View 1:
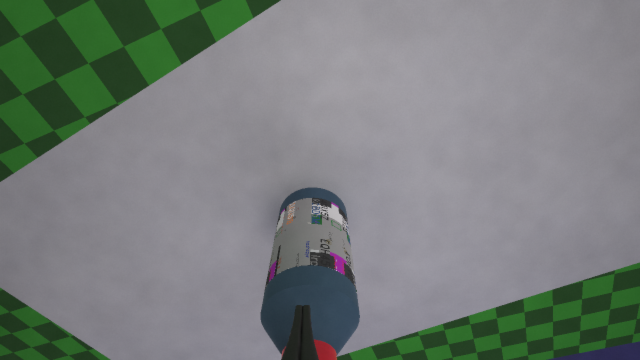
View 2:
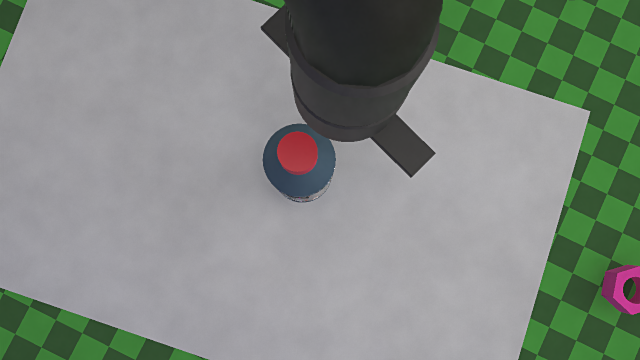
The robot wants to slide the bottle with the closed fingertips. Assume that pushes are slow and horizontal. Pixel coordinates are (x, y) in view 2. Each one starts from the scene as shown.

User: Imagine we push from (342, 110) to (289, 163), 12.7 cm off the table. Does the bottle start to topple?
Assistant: Yes

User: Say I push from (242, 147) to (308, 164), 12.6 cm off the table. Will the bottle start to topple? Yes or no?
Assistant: Yes
